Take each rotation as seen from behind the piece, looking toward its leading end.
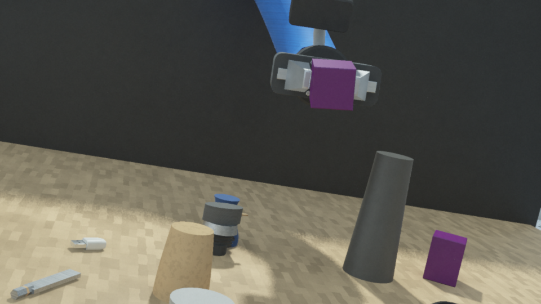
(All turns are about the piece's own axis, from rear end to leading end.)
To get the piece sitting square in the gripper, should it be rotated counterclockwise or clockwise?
counterclockwise
